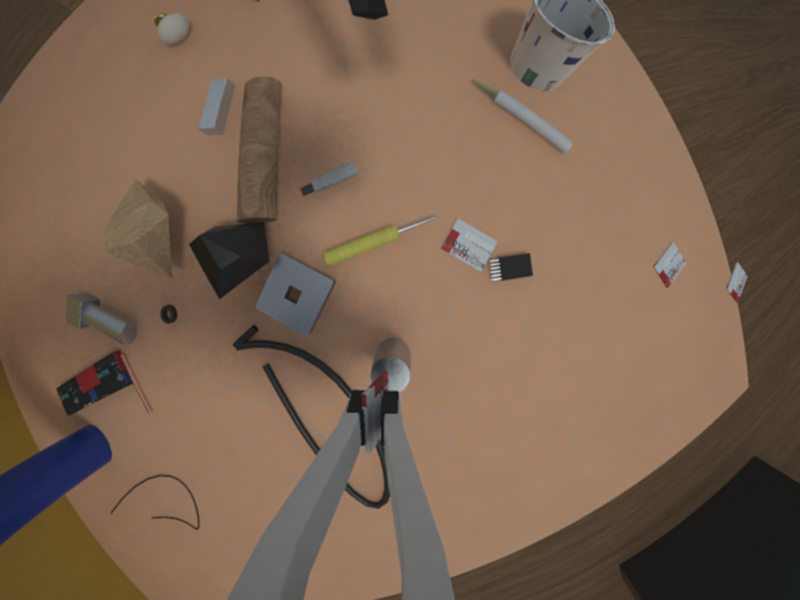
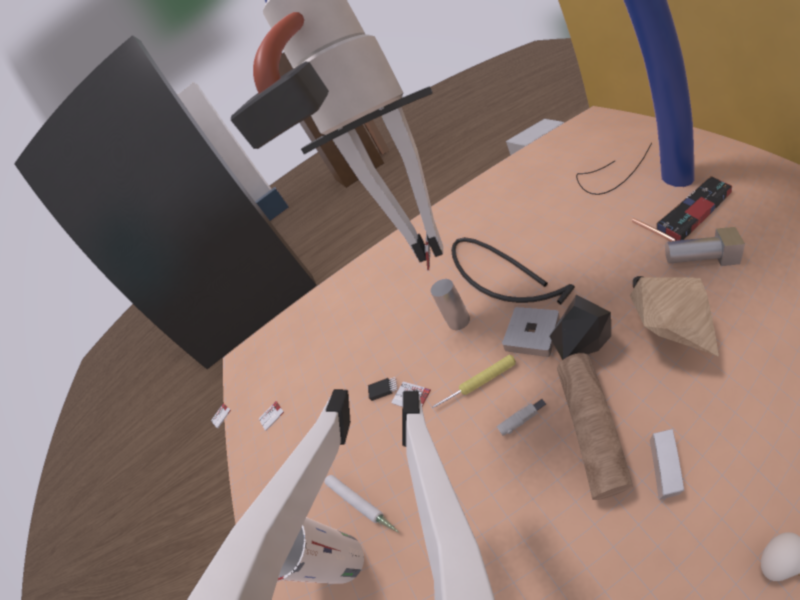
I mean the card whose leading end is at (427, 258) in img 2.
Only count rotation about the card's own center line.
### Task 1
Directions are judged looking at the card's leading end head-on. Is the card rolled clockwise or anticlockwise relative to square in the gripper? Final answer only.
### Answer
clockwise

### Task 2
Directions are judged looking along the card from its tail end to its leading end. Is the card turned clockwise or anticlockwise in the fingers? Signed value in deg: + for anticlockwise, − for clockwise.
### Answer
19
